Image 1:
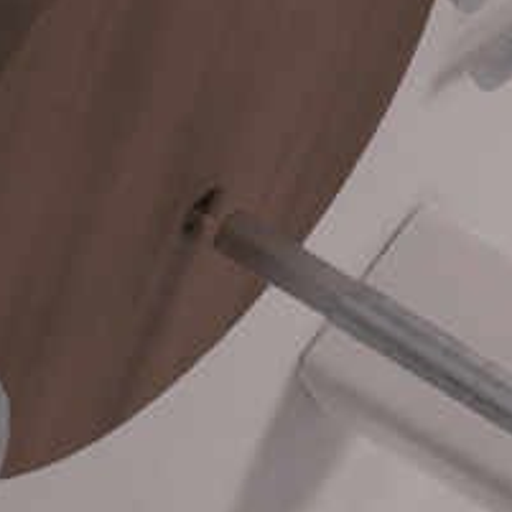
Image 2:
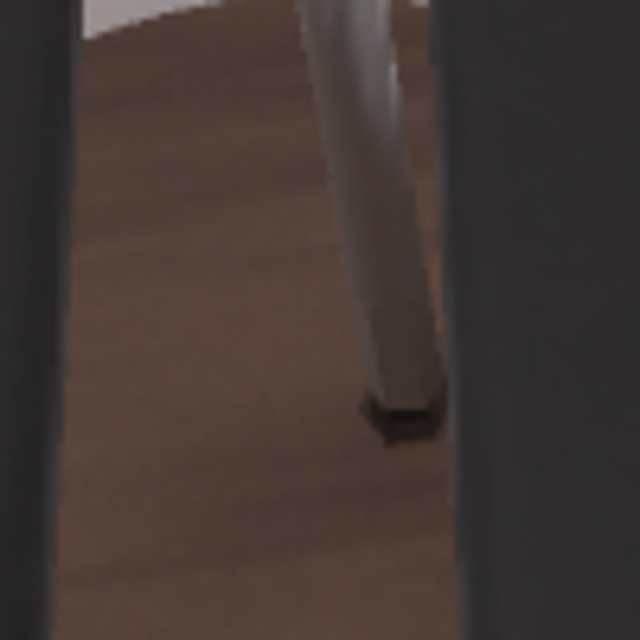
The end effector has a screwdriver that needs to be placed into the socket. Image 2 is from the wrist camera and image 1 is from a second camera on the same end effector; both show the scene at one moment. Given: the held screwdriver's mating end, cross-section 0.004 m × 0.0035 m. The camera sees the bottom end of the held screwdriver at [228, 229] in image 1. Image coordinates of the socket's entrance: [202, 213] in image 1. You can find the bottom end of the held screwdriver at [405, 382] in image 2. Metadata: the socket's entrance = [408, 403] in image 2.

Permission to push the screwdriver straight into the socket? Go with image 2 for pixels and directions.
Not yet. Roll the screwdriver 6° anticlockwise, as seen from its back end. Then guide it straight in.
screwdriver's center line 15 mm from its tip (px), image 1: [406, 339]
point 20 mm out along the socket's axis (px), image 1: [440, 359]
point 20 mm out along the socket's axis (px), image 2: [371, 178]
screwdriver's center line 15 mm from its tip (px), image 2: [377, 214]
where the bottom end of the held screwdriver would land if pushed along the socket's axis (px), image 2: [409, 404]
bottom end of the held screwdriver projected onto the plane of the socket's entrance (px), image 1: [202, 213]
